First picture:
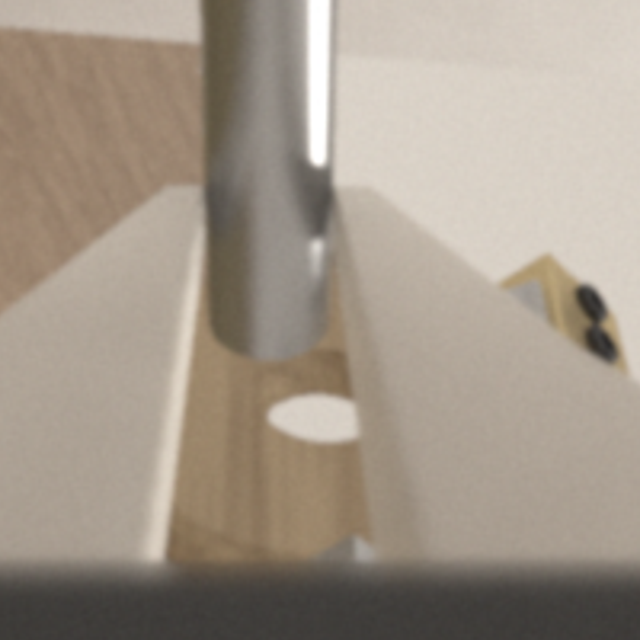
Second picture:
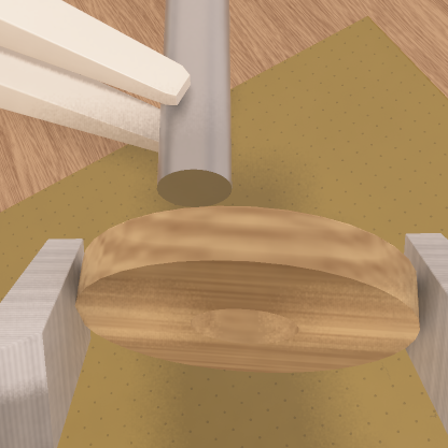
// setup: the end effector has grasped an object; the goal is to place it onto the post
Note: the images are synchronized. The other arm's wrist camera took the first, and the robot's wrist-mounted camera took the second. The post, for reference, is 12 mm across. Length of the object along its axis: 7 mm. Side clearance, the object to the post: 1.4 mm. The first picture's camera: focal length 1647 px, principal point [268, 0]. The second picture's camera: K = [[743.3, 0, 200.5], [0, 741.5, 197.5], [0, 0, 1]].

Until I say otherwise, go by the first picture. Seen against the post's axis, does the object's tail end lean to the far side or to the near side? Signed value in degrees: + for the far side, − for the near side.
-4
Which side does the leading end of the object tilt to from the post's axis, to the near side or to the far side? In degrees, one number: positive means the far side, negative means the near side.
4
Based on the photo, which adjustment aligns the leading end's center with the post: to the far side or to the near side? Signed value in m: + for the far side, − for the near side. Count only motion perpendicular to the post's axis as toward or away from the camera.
-0.008
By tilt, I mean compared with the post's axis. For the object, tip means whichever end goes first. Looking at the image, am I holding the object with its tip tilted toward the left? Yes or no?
No
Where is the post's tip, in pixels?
[268, 316]
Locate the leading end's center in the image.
[323, 393]
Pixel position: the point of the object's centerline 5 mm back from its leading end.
[321, 428]
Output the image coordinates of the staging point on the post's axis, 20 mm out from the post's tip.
[268, 460]
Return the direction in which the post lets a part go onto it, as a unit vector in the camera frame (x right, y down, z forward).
[0.00, -0.85, -0.53]
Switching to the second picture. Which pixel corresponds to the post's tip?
[194, 189]
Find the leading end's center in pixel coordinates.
[246, 280]
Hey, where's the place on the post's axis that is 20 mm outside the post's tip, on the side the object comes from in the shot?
[192, 306]
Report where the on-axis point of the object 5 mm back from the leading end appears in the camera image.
[244, 314]
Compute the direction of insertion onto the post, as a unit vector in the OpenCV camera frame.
[0.01, -0.87, 0.50]
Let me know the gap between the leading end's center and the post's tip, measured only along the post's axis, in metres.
0.018
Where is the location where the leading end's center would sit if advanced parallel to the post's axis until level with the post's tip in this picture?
[244, 169]
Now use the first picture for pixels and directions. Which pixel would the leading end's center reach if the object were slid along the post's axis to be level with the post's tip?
[327, 262]
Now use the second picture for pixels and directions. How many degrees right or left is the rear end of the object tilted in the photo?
4° left.
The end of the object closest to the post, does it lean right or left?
It leans right.
